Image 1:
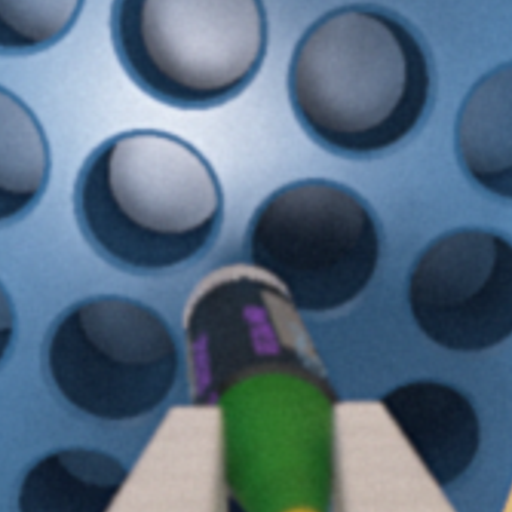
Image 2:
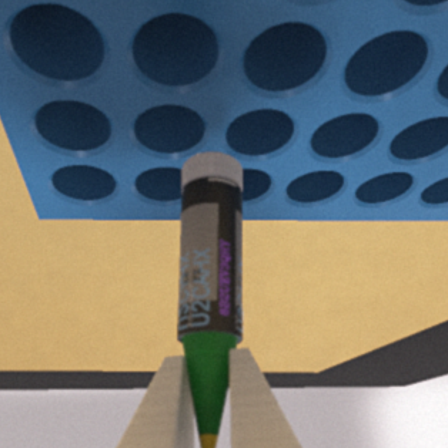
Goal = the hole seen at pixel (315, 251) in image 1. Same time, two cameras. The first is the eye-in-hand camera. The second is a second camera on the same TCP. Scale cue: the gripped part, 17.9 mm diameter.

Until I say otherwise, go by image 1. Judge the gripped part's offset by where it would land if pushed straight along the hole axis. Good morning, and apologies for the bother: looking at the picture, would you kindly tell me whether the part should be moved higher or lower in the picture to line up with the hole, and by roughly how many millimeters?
Higher, by 6.6 mm
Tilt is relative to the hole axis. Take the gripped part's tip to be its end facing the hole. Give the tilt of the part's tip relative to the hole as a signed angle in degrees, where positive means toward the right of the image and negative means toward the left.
-5°
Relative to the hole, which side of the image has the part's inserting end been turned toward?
Left
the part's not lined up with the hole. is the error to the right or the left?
to the left
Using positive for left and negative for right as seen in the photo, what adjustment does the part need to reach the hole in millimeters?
-13.4 mm
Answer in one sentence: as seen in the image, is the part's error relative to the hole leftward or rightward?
Its error is leftward.
